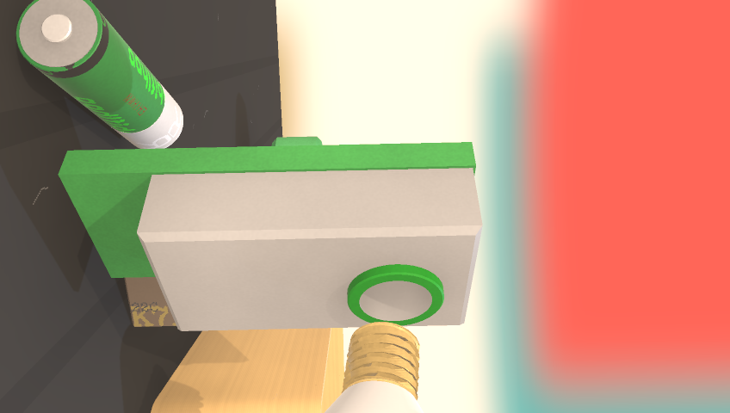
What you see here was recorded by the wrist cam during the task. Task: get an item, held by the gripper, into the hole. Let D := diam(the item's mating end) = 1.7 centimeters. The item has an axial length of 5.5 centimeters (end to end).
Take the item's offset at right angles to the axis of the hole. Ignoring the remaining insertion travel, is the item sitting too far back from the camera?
Yes.

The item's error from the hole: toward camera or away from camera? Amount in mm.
Away from camera, 1.6 mm.

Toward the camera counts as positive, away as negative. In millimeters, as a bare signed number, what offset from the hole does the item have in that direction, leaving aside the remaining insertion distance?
-1.6

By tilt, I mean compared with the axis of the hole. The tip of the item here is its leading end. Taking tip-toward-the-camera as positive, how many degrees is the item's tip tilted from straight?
-10 degrees

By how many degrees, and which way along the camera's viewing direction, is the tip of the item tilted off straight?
10° away from the camera

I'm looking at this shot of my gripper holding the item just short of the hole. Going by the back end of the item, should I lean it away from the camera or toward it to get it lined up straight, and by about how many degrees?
Away from the camera, 10°

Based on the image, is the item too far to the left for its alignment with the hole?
Yes

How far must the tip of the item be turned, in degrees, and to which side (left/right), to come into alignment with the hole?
6 degrees, left
